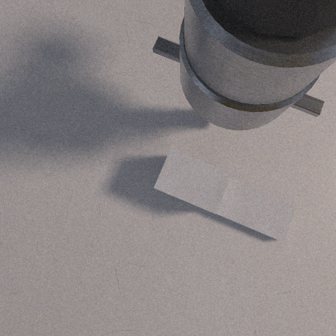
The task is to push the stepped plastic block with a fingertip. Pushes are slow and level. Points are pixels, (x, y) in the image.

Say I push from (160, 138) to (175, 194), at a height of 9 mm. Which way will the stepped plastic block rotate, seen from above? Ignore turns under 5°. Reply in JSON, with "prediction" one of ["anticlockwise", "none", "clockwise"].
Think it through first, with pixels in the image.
In the image, it goes mostly down.
The center of mass is at (209, 189).
The push's line passes left of the center of mass.
Pushing down, left of the center of mass, turns it counterclockwise.
Answer: {"prediction": "anticlockwise"}
